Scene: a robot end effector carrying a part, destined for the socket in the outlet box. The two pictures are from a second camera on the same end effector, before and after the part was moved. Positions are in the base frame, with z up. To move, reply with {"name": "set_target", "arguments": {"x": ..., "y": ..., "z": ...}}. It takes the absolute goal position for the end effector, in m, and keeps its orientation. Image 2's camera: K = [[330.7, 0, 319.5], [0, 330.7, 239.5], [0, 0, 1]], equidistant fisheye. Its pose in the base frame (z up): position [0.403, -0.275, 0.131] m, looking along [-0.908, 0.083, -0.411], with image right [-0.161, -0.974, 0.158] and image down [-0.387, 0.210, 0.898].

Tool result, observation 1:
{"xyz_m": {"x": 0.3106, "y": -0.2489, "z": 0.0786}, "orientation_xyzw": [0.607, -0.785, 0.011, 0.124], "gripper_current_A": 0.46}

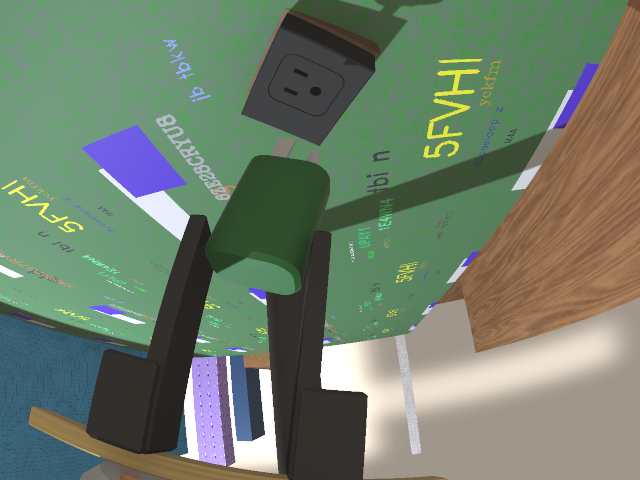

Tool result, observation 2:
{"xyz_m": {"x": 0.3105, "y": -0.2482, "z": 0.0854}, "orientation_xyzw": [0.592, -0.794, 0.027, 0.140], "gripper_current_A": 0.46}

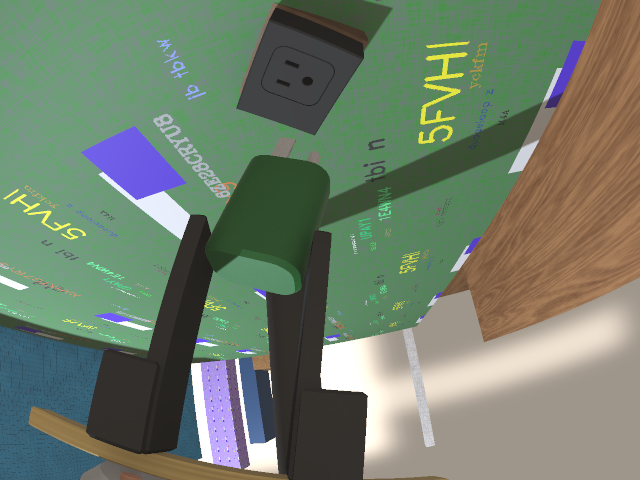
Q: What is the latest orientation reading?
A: [0.592, -0.794, 0.027, 0.140]
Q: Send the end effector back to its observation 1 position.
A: {"name": "set_target", "arguments": {"x": 0.3106, "y": -0.2489, "z": 0.0786}}
